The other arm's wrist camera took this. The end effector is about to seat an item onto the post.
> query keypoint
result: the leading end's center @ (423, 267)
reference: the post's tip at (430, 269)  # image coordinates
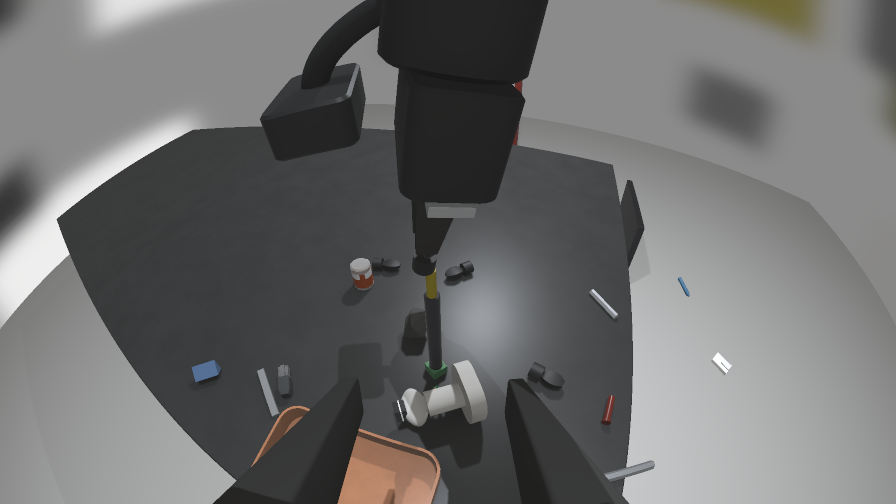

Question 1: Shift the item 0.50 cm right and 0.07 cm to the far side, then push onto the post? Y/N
No. Swing the item's back end 8° left and 8° to the far side, pivoting on its leading end. Then make that move, and guide it straight on.
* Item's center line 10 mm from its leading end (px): (424, 257)
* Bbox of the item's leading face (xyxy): [411, 258, 435, 276]
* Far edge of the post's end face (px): (430, 266)
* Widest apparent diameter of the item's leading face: 23 px
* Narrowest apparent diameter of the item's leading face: 17 px
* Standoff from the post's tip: 0.34 cm
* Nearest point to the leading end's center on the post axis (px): (430, 266)
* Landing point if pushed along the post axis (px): (423, 270)
